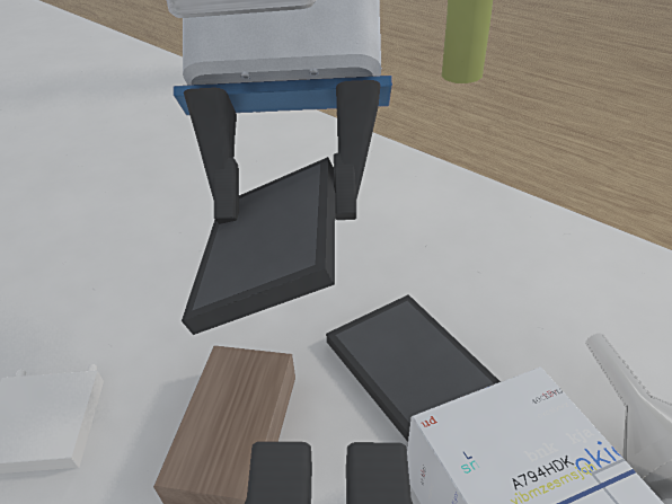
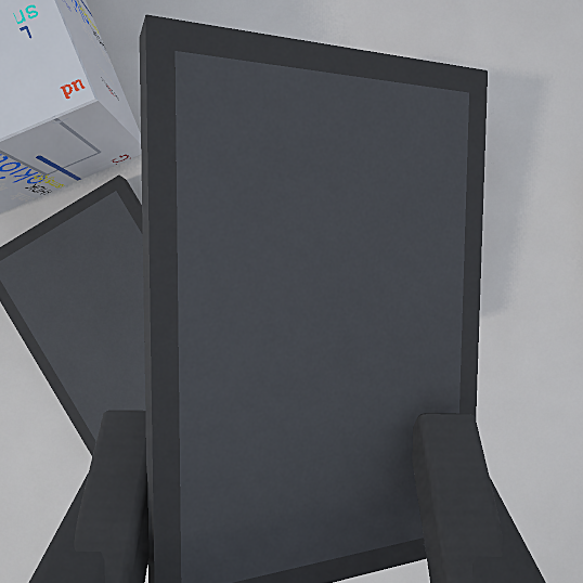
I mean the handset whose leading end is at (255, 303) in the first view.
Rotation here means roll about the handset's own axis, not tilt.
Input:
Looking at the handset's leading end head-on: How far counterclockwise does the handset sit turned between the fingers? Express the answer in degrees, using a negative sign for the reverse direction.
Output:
22
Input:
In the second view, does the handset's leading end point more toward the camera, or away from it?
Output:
Away
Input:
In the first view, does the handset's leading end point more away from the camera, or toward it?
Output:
Toward
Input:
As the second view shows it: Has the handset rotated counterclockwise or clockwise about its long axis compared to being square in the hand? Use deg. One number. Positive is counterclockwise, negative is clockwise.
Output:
-22
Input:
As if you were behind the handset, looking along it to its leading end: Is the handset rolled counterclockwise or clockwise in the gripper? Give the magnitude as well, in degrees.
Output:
Clockwise, 22 degrees
